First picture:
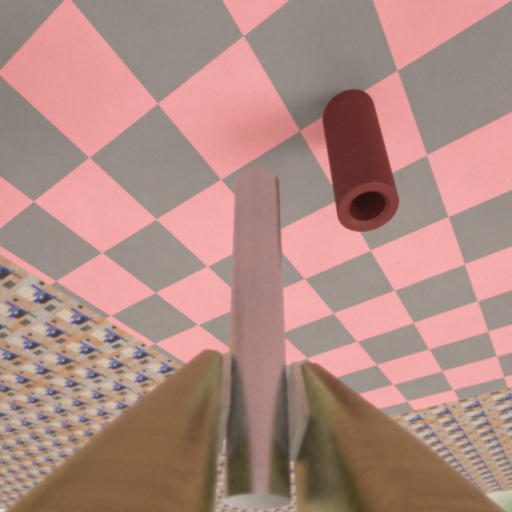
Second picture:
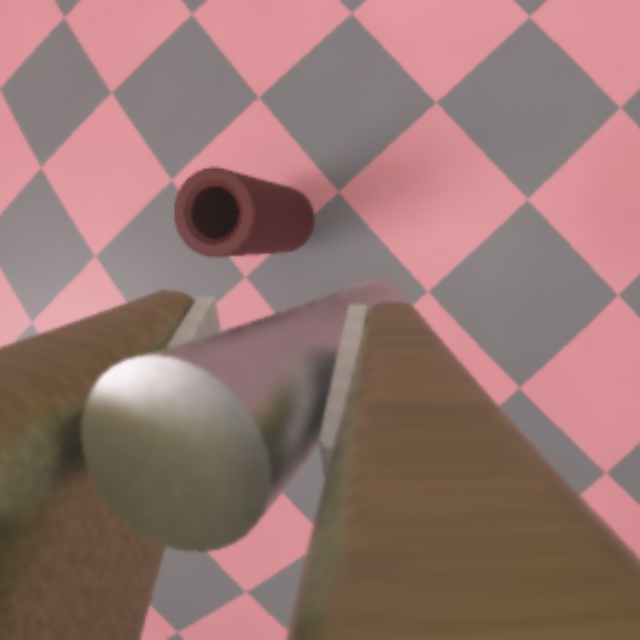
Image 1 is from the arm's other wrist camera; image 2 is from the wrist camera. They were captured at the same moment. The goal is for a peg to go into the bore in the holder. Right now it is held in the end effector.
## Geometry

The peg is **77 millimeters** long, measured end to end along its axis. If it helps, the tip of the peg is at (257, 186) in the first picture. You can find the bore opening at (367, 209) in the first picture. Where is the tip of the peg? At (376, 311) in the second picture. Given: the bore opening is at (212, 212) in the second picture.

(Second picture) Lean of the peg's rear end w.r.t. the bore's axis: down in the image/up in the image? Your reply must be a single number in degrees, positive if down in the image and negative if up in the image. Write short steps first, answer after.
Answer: Tip at (376, 311)
50 mm back along its center line: (301, 367)
If it were straight, that would be at (294, 374)
The difference has a component of 6.7 px up in the image
At about 10.39 px/mm, that's 6.7 / 10.39 = 0.6 mm
Its rear end leans asin(0.6 / 50) = 1° that way, so its tip points down in the image
So: -1
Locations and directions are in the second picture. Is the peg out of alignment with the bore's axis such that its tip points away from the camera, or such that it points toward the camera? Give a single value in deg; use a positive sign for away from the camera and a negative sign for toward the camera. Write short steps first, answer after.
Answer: If it were straight, the peg would be seen about 11° from end-on
It's seen about 10° from end-on
Its rear end leans 11 - 10 = 1° toward the camera, so its tip points away from the camera
So: +1
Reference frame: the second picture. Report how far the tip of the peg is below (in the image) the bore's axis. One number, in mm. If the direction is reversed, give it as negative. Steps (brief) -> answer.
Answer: Tip at (376, 311), bore at (212, 212)
Gap along the axis ≈ 18.1 mm
Pushed straight in, it lands at (390, 300)
Its miss has a component of 108.1 px down in the image
Scale that way ≈ 4.88 px/mm
Offset = 108.1 / 4.88 = 22.2 mm
So: +22.2
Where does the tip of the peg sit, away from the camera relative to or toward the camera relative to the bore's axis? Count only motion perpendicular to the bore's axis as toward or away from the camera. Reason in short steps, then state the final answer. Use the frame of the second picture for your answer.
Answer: The second picture: tip at (376, 311), bore at (212, 212)
The first picture: tip at (257, 186), bore at (367, 209)
Let g be the gap along the axis, d the offset away from the second picture's camera, and s the offset downward in the second picture
s ≈ 22.1 mm
In the second picture it looks -28.7 mm out along the axis: 0.41 g + 0.9 d - 0.18 s = -28.7
In the first picture it looks -13.1 mm out along the axis: 0.67 g + 0.28 d - 0.68 s = -13.1
Solving: g = 17.7 mm, d = -35.5 mm
So: toward
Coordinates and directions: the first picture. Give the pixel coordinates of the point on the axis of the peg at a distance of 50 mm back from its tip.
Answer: (257, 358)
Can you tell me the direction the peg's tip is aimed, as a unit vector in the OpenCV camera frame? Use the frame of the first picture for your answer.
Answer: [0.00, -0.87, 0.48]
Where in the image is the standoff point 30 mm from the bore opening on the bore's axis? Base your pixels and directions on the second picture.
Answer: (142, 203)
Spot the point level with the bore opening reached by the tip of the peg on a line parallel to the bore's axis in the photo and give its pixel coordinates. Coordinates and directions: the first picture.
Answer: (256, 142)
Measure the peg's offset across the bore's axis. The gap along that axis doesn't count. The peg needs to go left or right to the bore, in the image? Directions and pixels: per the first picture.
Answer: Right
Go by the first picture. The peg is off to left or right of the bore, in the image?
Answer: Left
